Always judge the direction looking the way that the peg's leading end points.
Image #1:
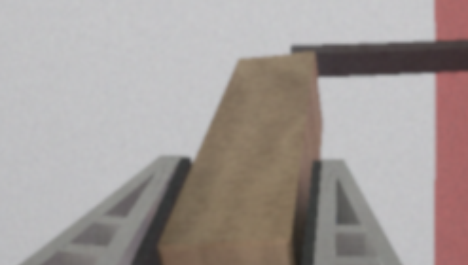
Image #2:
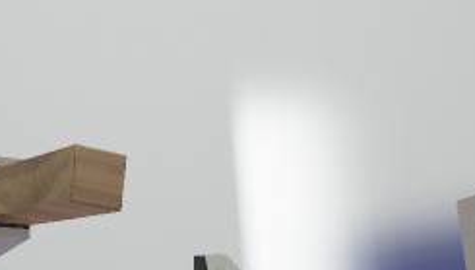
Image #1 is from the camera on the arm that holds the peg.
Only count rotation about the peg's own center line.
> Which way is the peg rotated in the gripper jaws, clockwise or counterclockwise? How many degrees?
6° counterclockwise
